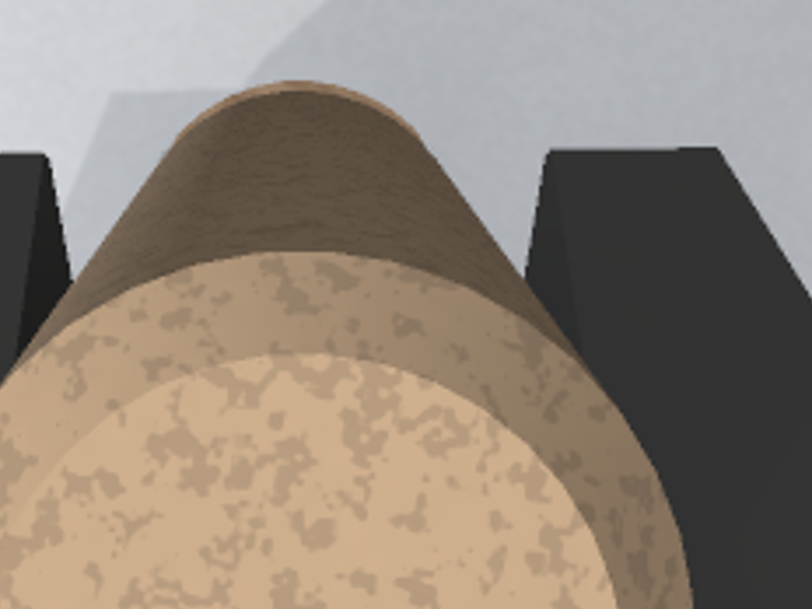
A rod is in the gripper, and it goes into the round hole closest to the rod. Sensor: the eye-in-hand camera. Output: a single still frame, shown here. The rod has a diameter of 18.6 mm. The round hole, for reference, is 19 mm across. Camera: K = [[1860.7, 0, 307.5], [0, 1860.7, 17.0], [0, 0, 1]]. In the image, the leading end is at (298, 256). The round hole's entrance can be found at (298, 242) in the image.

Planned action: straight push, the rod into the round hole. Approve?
Yes. It's lined up and straight, so push it straight in.
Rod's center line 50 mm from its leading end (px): (299, 526)
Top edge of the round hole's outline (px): (298, 80)
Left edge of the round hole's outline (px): (136, 242)
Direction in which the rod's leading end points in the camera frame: [-0.01, -0.03, 1.00]
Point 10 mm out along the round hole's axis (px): (299, 270)
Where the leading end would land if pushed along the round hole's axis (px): (298, 240)
